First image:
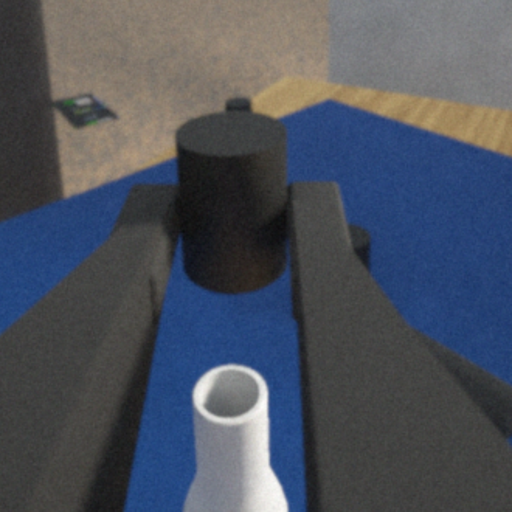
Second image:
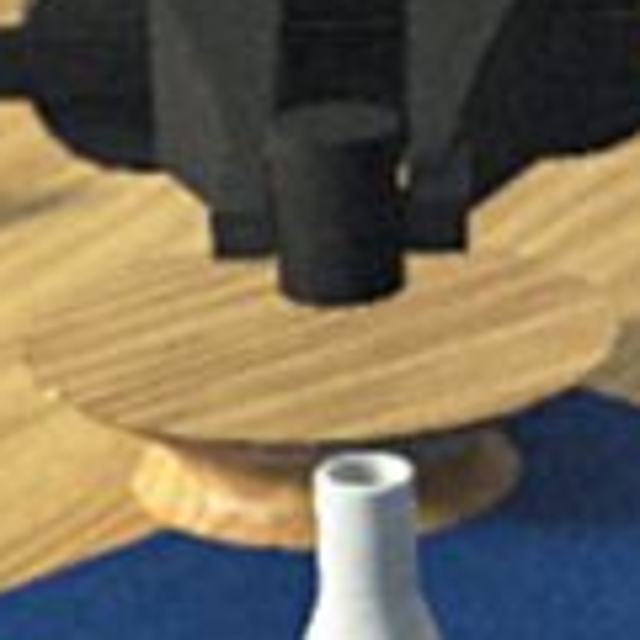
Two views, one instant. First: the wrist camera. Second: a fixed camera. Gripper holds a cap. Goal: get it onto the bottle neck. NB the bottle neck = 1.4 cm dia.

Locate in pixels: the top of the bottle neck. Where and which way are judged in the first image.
(229, 392)
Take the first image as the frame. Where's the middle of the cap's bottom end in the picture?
(235, 261)
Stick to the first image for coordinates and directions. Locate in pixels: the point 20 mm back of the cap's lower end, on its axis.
(231, 157)
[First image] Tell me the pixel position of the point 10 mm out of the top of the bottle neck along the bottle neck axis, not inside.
(227, 348)
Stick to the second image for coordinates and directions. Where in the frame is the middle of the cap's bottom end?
(342, 287)
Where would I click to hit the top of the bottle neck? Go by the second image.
(365, 471)
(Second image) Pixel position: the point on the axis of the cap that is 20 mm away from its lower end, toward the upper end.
(336, 154)
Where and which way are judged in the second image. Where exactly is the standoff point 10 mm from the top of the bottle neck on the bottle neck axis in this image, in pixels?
(362, 407)
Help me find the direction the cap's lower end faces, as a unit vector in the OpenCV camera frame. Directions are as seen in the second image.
[0.04, 0.95, 0.32]
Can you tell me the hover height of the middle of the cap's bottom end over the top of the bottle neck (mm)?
28.5 mm
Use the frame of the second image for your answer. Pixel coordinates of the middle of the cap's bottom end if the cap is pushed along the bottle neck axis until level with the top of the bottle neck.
(351, 472)
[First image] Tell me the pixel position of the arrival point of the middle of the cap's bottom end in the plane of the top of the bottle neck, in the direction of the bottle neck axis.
(240, 392)
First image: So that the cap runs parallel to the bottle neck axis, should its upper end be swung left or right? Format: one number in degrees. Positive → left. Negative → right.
0
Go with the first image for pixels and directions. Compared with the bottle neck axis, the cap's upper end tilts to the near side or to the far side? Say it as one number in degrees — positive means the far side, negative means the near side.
0
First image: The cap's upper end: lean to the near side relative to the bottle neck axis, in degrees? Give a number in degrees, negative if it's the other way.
0
